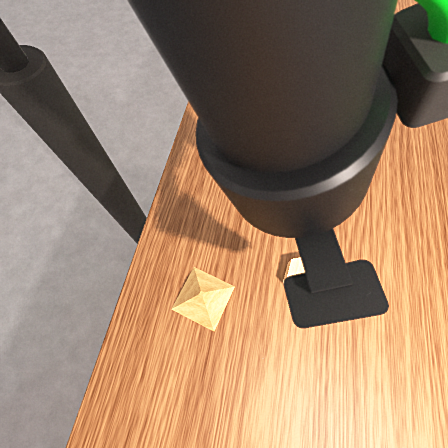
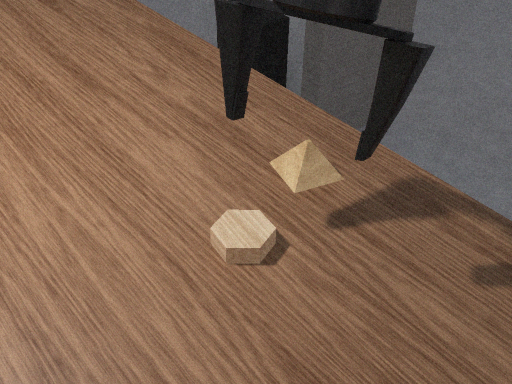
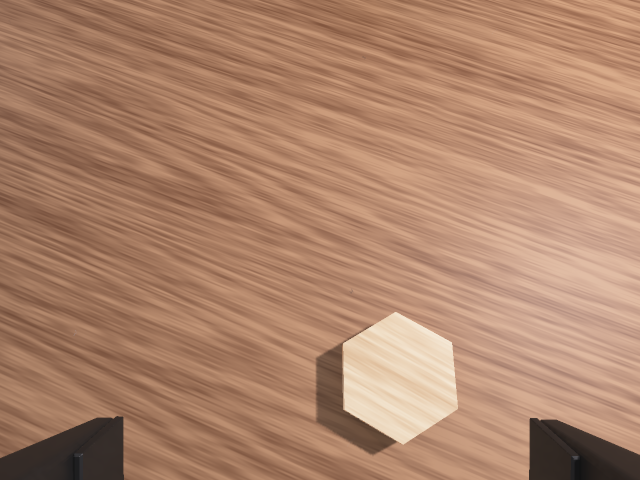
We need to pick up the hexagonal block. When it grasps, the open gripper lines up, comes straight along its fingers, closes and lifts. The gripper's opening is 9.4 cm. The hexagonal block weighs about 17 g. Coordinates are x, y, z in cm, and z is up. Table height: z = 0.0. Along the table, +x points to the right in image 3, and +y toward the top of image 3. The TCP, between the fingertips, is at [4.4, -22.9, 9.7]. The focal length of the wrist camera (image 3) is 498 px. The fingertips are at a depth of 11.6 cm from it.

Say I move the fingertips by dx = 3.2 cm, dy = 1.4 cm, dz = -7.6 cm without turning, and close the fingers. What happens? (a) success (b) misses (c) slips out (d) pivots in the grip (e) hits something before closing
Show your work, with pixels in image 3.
Open fingertips: [286, 396] and [530, 397]
Their height above the table: 2.1 cm
Way in: clear.
Between the pads: nothing. They close 0.2 cm short of it.
Answer: b

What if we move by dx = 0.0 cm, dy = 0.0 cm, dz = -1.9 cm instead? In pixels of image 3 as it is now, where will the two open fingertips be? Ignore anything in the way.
[151, 445] and [501, 447]

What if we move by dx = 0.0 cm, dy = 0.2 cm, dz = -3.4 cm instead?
[168, 436] and [483, 438]

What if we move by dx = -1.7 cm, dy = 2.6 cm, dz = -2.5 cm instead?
[112, 348] and [427, 349]

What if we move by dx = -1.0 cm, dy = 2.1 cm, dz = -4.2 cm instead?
[151, 371] and [439, 372]
